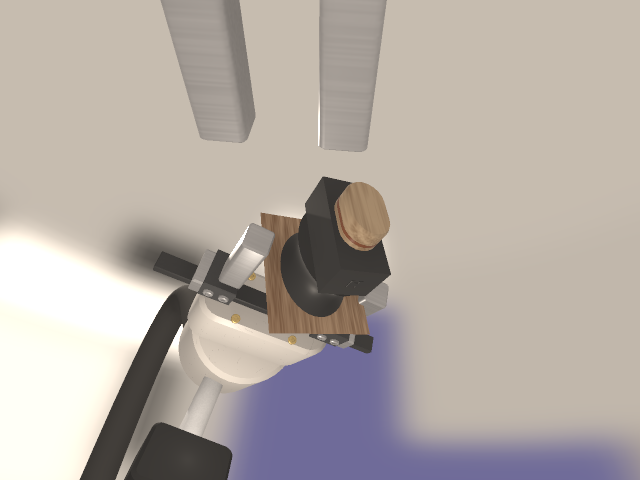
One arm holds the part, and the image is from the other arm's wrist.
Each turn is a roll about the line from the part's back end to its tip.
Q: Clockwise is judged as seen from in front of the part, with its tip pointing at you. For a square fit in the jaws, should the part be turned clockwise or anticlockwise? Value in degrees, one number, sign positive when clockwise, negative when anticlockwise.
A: 19.2
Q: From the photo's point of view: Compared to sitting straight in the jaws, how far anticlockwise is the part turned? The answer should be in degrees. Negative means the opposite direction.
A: 19.2
